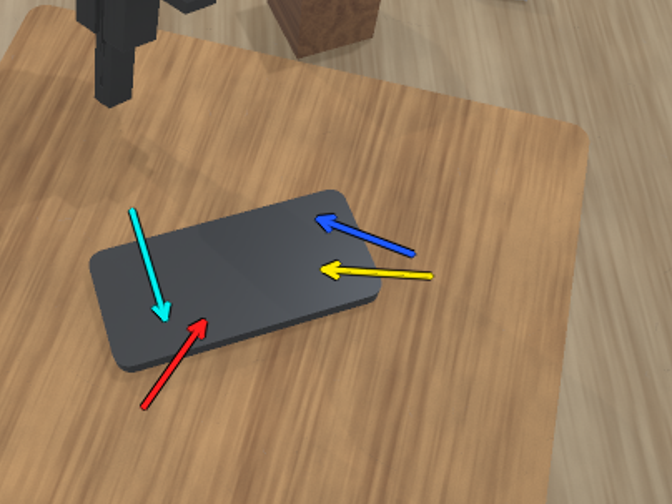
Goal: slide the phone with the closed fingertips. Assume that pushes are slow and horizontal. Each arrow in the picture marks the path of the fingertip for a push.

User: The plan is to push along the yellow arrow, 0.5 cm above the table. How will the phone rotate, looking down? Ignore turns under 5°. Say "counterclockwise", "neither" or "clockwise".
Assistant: neither
